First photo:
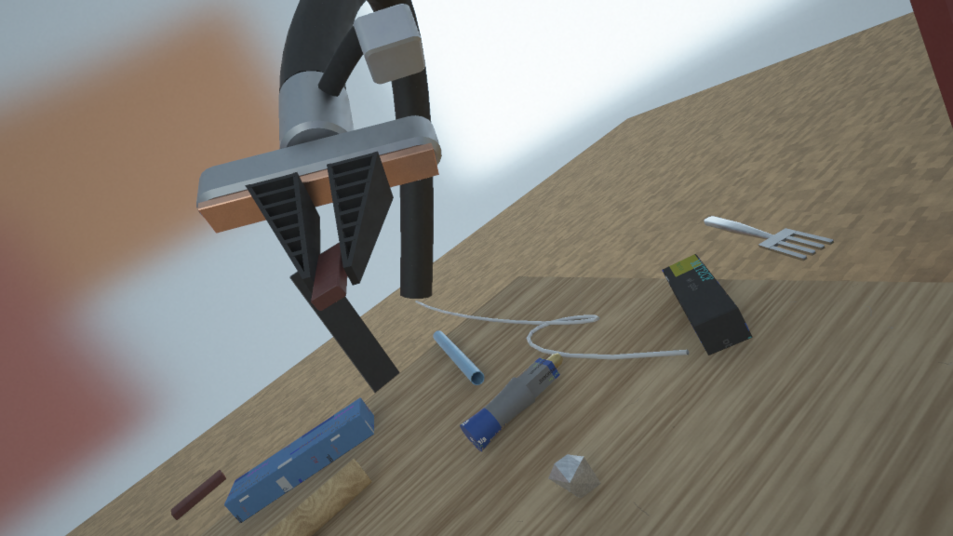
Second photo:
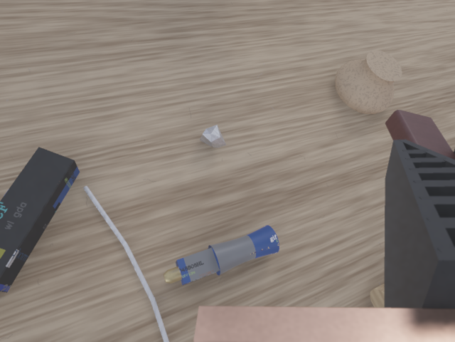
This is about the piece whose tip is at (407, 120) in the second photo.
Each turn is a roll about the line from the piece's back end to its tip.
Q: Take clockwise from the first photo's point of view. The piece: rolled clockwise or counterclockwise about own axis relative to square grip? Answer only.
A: counterclockwise

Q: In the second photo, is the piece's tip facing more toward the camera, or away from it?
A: away

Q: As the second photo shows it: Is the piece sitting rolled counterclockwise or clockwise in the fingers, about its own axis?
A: clockwise
